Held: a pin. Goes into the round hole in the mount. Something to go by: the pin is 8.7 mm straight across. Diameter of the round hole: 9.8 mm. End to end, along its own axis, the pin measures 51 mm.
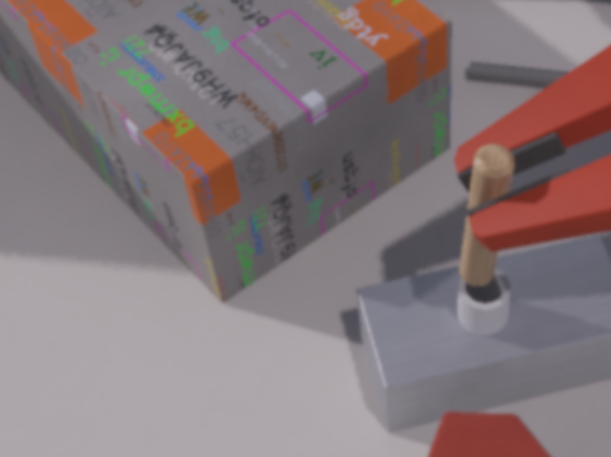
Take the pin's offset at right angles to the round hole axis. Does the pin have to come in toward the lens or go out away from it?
in

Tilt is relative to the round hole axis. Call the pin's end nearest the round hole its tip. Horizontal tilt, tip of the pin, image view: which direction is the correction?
Right

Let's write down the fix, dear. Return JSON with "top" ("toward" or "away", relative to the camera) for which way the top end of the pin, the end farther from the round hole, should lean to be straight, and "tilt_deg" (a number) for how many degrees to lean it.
{"top": "away", "tilt_deg": 6}

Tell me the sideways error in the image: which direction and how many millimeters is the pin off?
Left, 2 mm

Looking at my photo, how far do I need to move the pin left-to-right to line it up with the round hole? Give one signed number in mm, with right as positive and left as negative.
+2 mm
